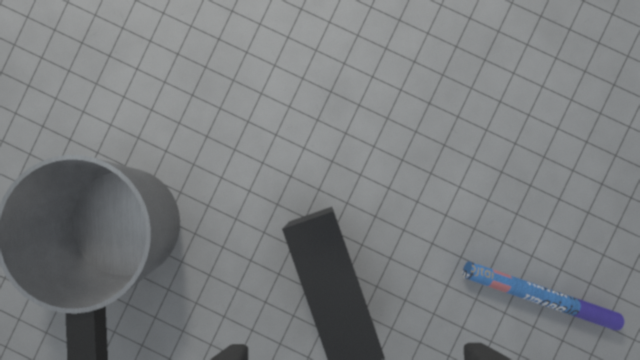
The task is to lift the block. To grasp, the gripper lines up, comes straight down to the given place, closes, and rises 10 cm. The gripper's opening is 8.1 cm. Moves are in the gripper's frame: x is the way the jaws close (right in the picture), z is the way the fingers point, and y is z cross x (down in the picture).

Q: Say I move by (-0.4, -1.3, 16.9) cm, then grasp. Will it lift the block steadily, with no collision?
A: Yes

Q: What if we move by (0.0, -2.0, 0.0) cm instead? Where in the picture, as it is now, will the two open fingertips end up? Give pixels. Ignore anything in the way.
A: (247, 300) and (462, 298)

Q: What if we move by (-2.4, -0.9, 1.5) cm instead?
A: (200, 313) and (391, 312)

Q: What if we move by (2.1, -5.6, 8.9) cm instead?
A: (311, 195) and (440, 193)

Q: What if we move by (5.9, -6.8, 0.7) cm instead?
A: (399, 173) and (606, 170)

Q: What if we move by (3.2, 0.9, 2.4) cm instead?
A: (333, 347) and (516, 346)

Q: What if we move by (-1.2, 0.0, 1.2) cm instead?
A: (225, 339) and (421, 337)

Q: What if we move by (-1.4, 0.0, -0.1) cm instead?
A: (211, 354) and (427, 353)
